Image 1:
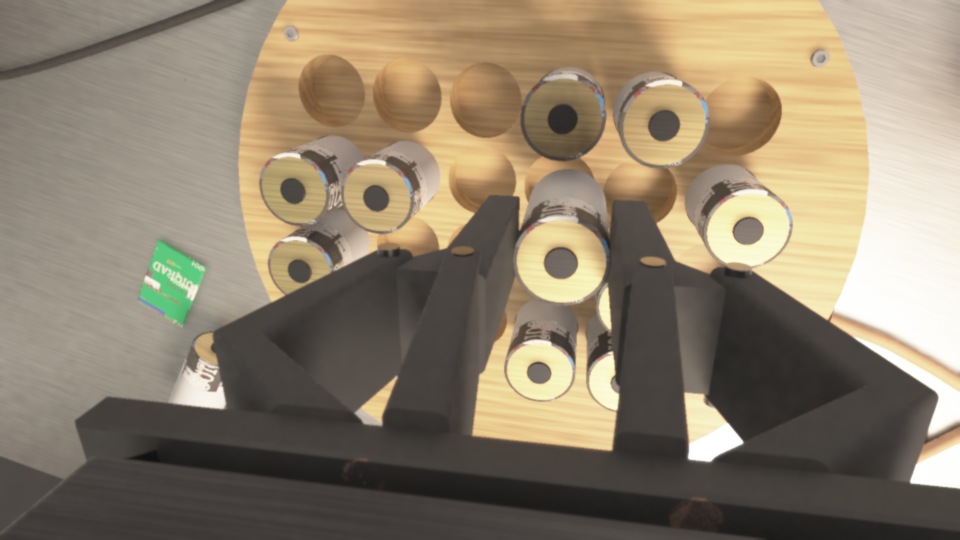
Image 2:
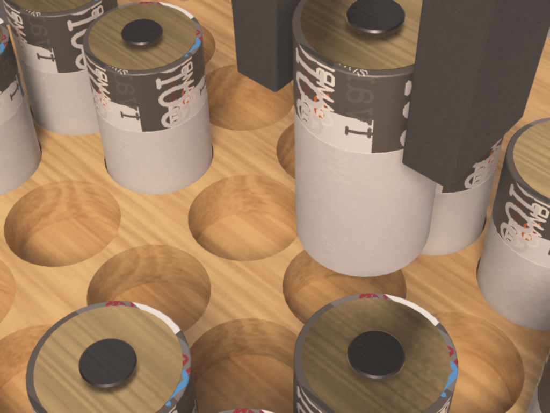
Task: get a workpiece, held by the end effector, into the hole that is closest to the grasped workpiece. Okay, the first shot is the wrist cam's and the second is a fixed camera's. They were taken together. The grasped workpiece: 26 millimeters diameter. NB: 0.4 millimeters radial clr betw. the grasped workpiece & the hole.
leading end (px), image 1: (567, 206)
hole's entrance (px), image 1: (559, 187)
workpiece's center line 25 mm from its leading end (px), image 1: (564, 230)
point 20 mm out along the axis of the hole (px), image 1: (556, 200)
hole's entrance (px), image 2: (344, 285)
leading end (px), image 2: (362, 224)
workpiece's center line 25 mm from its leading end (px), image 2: (368, 133)
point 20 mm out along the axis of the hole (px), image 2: (348, 224)
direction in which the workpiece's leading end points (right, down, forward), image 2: [0.03, 0.65, 0.76]
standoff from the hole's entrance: 24 mm
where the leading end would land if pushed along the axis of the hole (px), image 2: (356, 297)
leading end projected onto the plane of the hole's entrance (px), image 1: (569, 189)
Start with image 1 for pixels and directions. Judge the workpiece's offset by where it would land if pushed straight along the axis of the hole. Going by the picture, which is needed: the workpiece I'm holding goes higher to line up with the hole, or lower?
higher
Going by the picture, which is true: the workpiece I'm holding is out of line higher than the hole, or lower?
lower
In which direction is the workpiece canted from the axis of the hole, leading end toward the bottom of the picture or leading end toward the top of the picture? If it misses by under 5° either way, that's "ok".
ok
